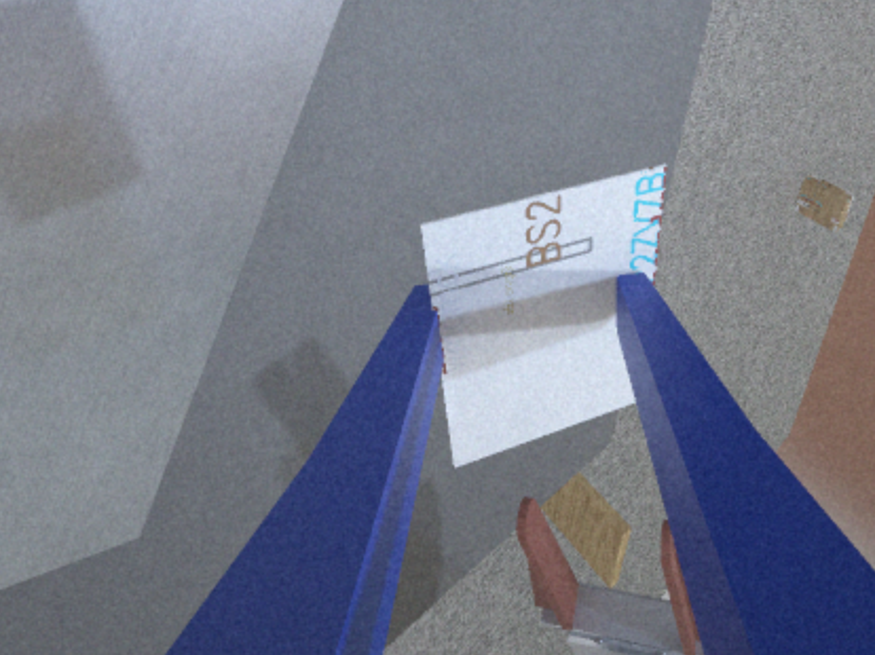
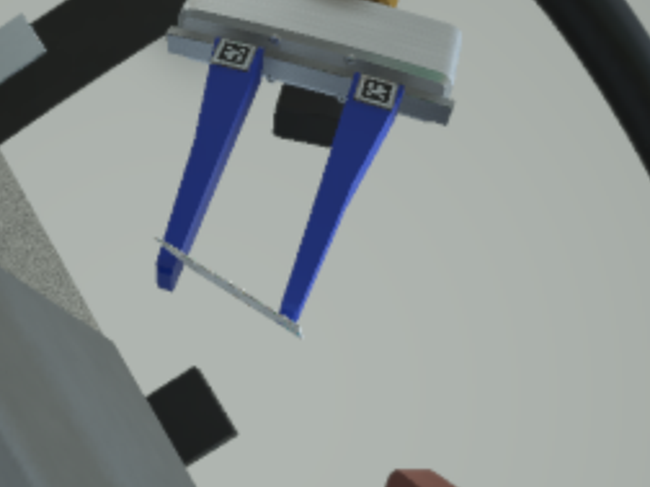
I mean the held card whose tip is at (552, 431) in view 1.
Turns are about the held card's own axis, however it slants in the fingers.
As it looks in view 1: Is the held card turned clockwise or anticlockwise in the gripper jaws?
Anticlockwise

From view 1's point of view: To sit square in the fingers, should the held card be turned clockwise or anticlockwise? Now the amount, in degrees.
16° clockwise

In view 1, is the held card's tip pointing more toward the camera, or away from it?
Away
